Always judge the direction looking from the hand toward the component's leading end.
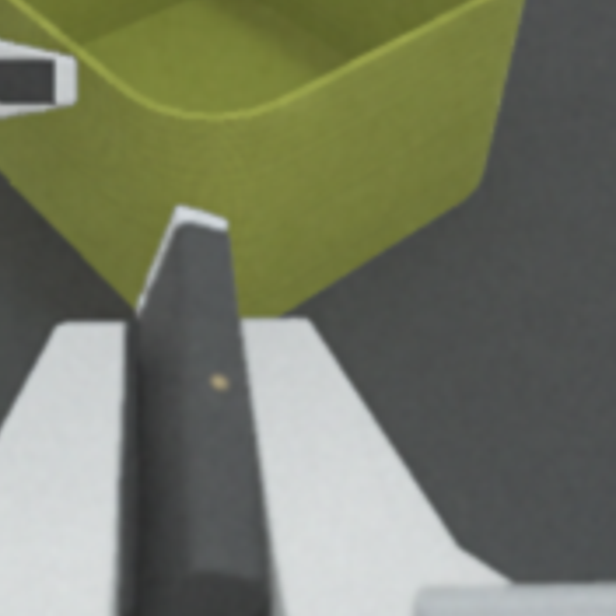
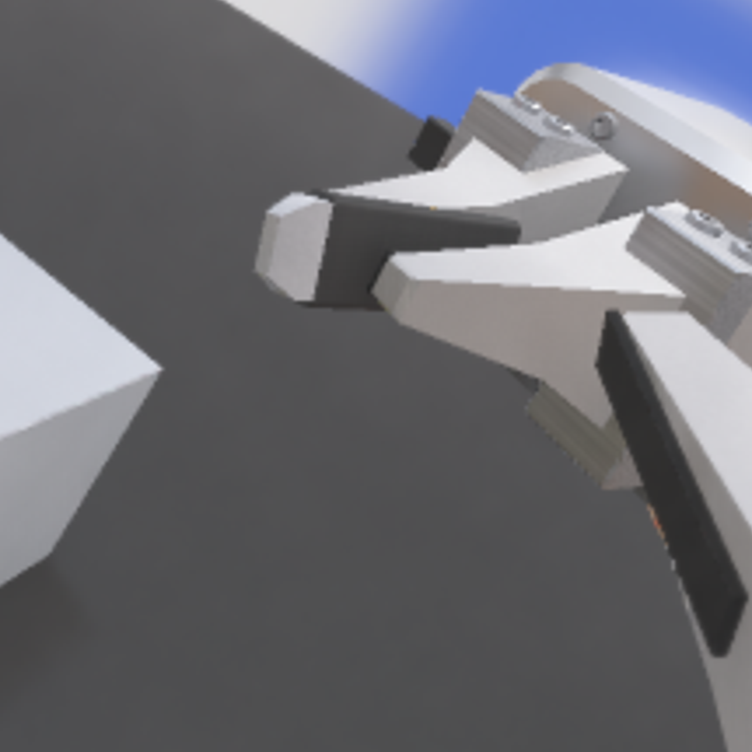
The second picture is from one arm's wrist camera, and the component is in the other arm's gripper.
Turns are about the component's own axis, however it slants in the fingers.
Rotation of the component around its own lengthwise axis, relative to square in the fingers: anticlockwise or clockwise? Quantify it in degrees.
19° clockwise
